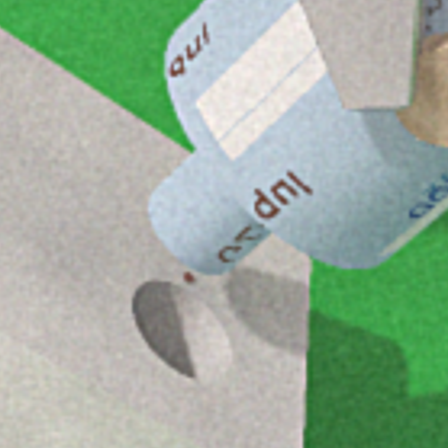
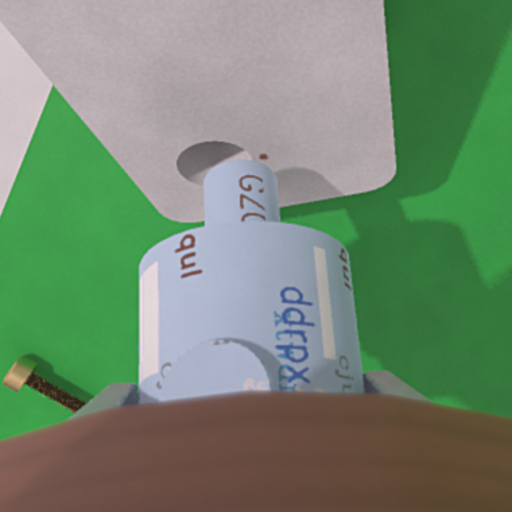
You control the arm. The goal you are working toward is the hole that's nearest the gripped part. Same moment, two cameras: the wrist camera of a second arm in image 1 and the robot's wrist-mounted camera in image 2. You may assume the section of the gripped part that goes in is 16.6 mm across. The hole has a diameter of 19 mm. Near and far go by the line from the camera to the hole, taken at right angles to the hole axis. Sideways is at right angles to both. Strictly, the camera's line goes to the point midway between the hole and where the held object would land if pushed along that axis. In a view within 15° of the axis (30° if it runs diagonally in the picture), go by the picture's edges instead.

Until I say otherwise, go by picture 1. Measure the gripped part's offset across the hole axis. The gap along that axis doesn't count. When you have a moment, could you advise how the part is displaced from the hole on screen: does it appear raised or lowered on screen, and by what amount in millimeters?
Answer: Raised, 9.8 mm
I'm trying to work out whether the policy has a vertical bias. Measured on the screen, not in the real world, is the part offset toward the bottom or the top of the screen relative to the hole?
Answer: Top
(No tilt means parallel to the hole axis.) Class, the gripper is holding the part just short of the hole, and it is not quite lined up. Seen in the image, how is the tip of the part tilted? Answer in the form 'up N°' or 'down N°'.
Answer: up 2°
